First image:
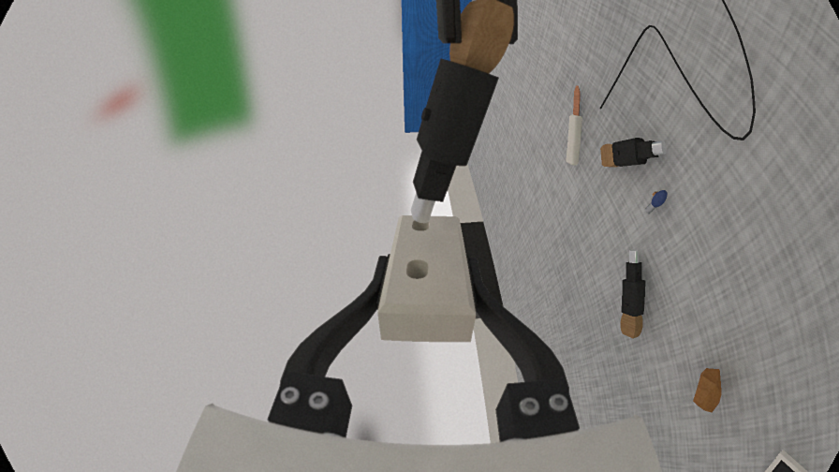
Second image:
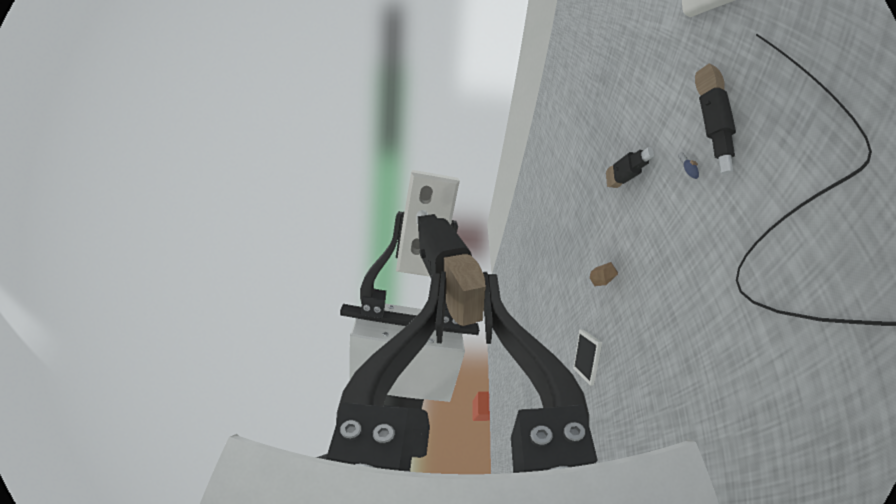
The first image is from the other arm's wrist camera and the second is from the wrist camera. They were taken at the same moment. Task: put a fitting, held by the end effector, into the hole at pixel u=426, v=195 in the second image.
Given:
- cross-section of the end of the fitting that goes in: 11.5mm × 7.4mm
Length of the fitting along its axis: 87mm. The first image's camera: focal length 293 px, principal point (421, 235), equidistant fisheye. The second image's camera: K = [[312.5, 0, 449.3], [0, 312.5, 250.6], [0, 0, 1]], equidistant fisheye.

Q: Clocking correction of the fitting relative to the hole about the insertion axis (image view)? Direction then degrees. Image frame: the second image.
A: CW 13 deg

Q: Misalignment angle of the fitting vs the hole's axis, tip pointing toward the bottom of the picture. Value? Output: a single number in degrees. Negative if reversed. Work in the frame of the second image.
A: -8

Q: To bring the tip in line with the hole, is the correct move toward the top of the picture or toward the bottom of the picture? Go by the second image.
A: Up

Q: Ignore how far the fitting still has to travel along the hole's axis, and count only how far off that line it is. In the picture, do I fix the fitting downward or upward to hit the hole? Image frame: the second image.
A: Fix it upward in the picture.

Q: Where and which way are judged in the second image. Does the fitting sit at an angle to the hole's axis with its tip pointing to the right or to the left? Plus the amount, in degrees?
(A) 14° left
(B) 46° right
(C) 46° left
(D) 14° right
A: A

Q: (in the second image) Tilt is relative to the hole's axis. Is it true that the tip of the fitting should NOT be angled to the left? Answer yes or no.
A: yes

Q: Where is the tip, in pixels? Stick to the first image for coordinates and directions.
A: (419, 215)

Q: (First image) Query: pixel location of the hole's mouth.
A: (420, 224)

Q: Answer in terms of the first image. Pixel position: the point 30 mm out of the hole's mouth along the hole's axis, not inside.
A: (421, 163)

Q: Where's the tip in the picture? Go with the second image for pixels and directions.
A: (422, 218)

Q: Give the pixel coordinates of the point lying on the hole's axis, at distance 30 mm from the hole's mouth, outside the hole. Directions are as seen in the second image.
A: (425, 205)

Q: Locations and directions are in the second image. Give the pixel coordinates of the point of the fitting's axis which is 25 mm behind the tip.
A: (432, 235)

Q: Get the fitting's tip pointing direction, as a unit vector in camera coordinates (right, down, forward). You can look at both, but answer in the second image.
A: [-0.30, -0.47, 0.83]

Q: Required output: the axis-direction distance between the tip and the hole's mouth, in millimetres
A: 10.9

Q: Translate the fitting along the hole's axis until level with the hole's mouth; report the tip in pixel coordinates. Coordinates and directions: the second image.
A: (422, 213)

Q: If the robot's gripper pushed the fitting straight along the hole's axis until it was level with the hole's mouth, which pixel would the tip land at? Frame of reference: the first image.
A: (419, 238)
